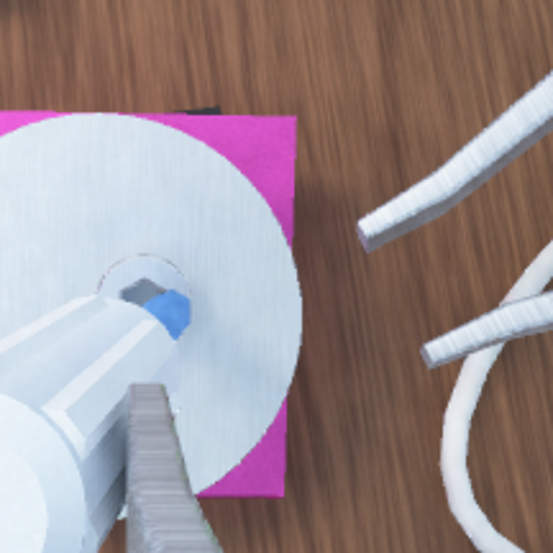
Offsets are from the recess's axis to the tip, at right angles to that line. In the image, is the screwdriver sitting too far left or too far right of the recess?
Right
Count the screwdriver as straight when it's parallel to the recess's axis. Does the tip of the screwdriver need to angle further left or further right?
Further left
